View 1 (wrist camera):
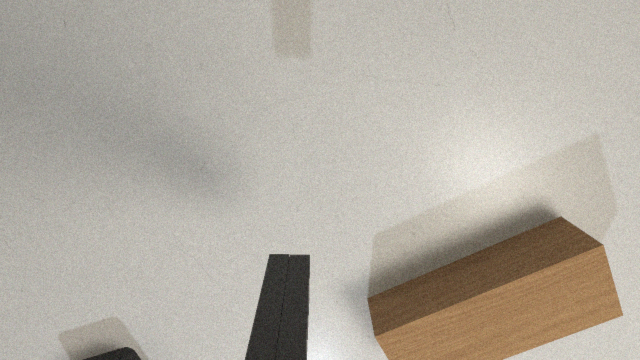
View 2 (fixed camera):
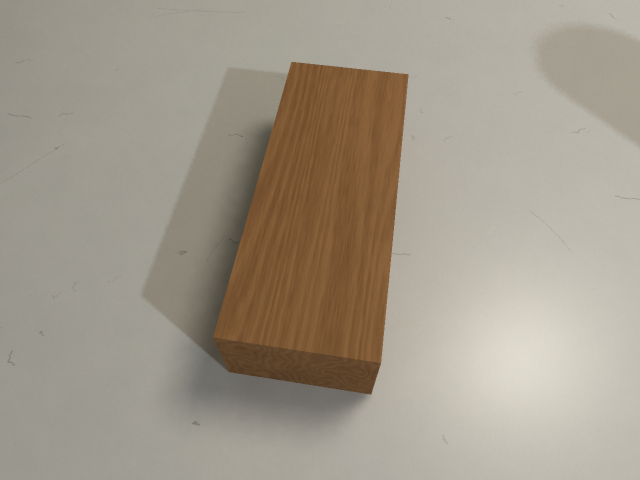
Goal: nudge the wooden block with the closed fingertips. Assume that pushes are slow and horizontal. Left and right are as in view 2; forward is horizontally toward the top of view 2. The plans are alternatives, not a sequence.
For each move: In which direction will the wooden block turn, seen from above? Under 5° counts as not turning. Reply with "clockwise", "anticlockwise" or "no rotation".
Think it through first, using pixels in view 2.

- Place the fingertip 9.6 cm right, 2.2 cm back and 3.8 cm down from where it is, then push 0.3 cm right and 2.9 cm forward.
Center of mass: (326, 209)
Path: (289, 417) to (302, 323)
Looking along the push, its line passes 0.3 cm left of the center of mass.
That leaves almost no lever to turn it.
Answer: no rotation

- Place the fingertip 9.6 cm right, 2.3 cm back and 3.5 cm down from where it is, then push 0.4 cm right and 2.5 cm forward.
Center of mass: (326, 209)
Path: (288, 416) to (303, 332)
Looking along the push, its line passes 0.1 cm right of the center of mass.
That leaves almost no lever to turn it.
Answer: no rotation

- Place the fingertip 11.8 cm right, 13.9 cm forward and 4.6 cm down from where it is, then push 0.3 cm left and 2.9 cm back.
Center of mass: (326, 209)
Path: (348, 68) to (342, 113)
Looking along the push, its line passes 0.1 cm left of the center of mass.
That leaves almost no lever to turn it.
Answer: no rotation

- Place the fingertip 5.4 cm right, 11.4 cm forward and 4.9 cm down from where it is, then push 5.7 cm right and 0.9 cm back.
Center of mass: (326, 209)
Path: (206, 110) to (333, 125)
Looking along the push, its line passes 5.0 cm left of the center of mass.
Pushing on the left turns it clockwise.
Answer: clockwise

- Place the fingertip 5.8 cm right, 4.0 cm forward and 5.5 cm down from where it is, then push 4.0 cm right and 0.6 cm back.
Center of mass: (326, 209)
Path: (197, 259) to (302, 274)
Looking along the push, its line passes 2.3 cm right of the center of mass.
Pushing on the right turns it counterclockwise.
Answer: anticlockwise

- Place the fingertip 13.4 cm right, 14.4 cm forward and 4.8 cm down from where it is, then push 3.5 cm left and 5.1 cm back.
Center of mass: (326, 209)
Path: (380, 64) to (305, 144)
Looking along the push, its line passes 2.8 cm right of the center of mass.
Pushing on the right turns it counterclockwise.
Answer: anticlockwise

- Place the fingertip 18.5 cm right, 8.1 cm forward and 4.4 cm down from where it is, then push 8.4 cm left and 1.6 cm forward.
Center of mass: (326, 209)
Path: (515, 161) to (310, 131)
Looking along the push, its line passes 3.9 cm right of the center of mass.
Pushing on the right turns it counterclockwise.
Answer: anticlockwise

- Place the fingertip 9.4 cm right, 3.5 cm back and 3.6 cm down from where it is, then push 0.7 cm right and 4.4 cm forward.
Center of mass: (326, 209)
Path: (278, 463) to (306, 312)
The line of the push goes through the center of mass.
That leaves almost no lever to turn it.
Answer: no rotation
